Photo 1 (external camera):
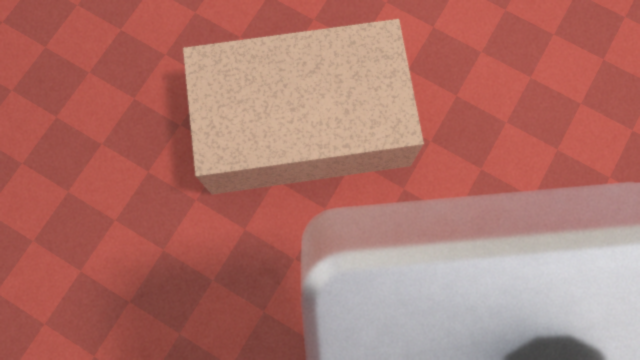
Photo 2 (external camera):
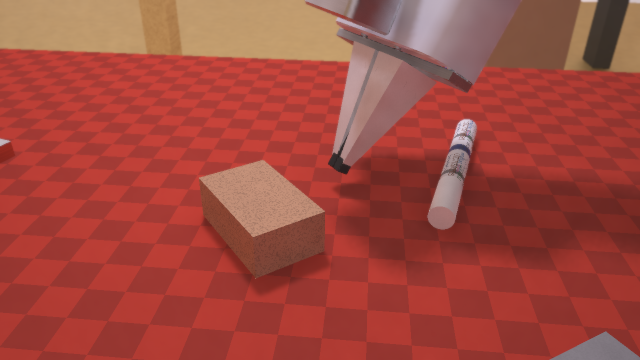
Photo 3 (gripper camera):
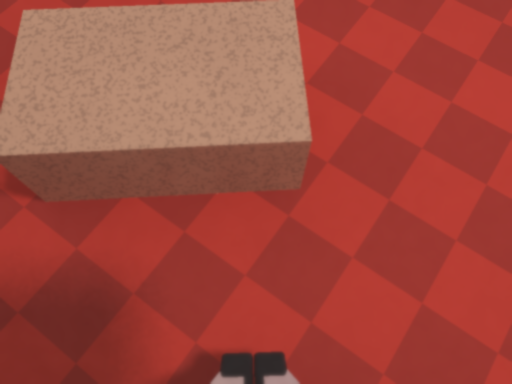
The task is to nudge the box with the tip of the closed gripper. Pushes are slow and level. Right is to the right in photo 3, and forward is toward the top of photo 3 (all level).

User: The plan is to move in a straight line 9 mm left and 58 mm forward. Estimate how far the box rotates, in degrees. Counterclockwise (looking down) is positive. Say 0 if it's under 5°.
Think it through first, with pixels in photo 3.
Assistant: The push goes from (253, 371) to (218, 133).
In photo 3, it goes mostly up.
The center of mass is at (167, 103).
The push's line passes right of the center of mass.
Pushing up, right of the center of mass, turns it counterclockwise.
Answer: 10
